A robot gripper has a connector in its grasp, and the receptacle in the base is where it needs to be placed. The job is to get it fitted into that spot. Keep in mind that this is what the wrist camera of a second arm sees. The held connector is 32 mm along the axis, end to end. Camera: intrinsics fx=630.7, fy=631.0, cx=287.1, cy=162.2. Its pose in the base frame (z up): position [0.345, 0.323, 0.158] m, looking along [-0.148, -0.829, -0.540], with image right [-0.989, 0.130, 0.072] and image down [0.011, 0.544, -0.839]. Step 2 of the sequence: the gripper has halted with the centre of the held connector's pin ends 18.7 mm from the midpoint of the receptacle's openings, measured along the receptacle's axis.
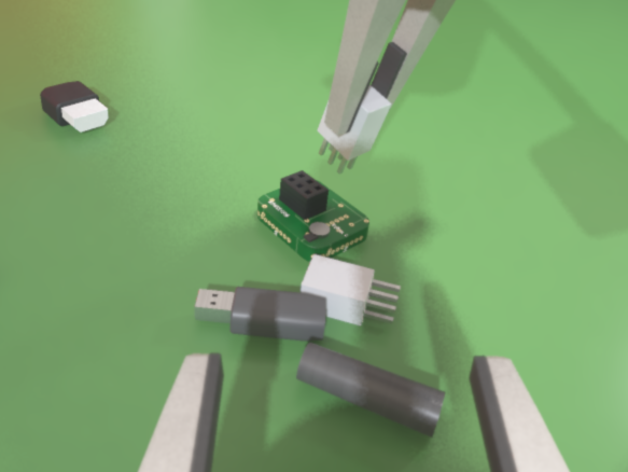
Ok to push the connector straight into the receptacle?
No. Tilt the connector's rear end 11.0° to the left and 10.1° away from the viewer, pivoting on its lower end. Twist it 2.9° clockwise, as seen from its rear end. Shift the connector 10.4 mm to the left and 10.7 mm away from the viewer. Then guide it straight in.
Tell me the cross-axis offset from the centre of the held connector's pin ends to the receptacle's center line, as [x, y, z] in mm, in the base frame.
[7.5, -12.9, 0.0]
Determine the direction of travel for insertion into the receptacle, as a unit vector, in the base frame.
[0.00, 0.00, -1.00]
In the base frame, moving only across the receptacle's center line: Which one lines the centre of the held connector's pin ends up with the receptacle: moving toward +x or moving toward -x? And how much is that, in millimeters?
+x, 7.5 mm
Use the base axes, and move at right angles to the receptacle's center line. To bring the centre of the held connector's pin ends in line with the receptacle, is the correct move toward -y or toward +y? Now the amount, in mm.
-y, 12.9 mm
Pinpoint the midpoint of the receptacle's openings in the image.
[304, 183]
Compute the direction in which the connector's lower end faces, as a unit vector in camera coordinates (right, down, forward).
[-0.24, 0.70, 0.68]
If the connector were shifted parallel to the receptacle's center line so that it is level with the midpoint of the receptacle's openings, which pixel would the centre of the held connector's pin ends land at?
[329, 202]
